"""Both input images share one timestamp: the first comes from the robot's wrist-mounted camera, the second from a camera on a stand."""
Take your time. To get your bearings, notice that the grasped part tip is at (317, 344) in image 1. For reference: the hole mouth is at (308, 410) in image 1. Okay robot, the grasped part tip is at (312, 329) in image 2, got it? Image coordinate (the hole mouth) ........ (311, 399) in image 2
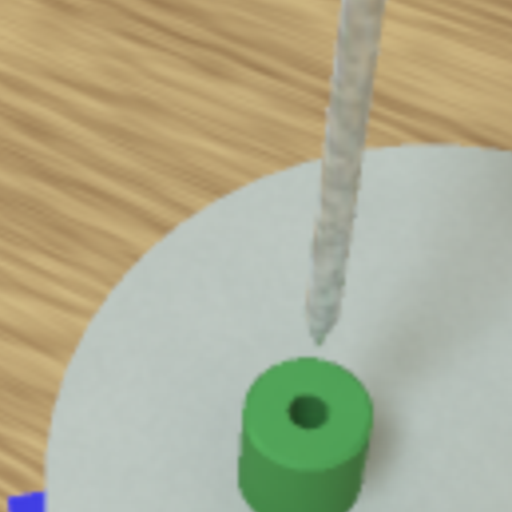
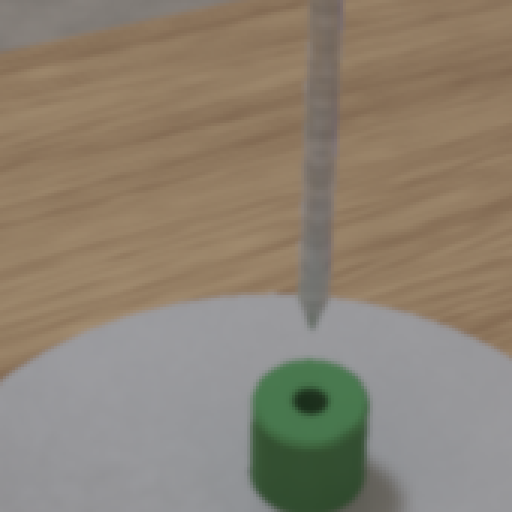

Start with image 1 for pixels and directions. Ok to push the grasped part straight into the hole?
Yes. It's lined up and straight, so push it straight in.
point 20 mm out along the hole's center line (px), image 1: (333, 226)
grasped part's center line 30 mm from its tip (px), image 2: (325, 31)
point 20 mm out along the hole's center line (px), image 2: (319, 216)
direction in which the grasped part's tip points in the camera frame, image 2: [-0.09, 0.70, 0.71]
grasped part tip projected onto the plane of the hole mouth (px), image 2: (309, 399)
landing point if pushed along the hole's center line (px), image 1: (308, 411)
